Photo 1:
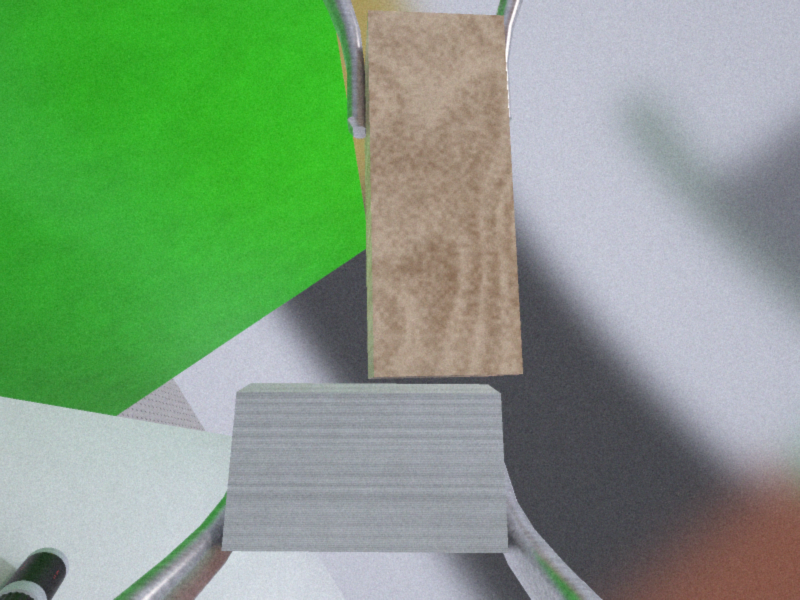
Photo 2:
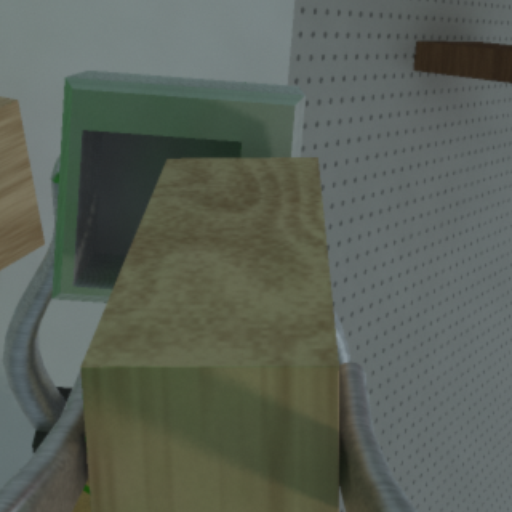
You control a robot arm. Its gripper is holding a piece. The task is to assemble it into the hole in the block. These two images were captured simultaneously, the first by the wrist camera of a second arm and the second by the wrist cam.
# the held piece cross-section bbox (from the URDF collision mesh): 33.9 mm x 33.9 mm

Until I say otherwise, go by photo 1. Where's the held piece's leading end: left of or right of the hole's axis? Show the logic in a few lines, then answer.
Leading end at (437, 376), hole at (355, 397)
Gap along the axis ≈ 5.2 mm
Pushed straight in, it lands at (437, 397)
Its miss has a component of 81.9 px right
Scale that way ≈ 3.98 px/mm
Offset = 81.9 / 3.98 = 20.6 mm
Answer: Right
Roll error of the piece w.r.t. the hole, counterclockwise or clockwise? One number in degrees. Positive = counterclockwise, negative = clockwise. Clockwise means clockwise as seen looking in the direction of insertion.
5
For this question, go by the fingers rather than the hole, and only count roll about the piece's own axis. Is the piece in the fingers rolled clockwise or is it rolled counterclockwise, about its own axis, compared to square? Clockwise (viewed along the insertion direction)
Counterclockwise
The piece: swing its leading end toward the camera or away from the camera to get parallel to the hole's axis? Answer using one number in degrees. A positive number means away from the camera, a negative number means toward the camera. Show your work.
Leading end at (437, 376)
50 mm back along its center line: (431, 187)
If it were straight, that would be at (435, 199)
The difference has a component of 14.9 px toward the camera
At about 1.79 px/mm, that's 14.9 / 1.79 = 8.3 mm
Its back end leans asin(8.3 / 50) = 10° that way, so its leading end points away from the camera
Answer: -10
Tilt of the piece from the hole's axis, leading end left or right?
Right
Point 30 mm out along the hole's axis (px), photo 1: (359, 284)
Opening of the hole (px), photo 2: (156, 214)
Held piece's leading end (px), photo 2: (244, 228)
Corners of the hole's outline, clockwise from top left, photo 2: (82, 129), (241, 141), (230, 297), (72, 286)
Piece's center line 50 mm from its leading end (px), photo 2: (230, 337)
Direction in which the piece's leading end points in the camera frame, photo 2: [0.03, -0.25, 0.97]
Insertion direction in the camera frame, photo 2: [-0.01, -0.08, 1.00]
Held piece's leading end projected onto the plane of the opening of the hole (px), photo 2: (244, 223)
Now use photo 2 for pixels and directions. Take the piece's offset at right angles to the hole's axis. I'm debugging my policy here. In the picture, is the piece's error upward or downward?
Downward
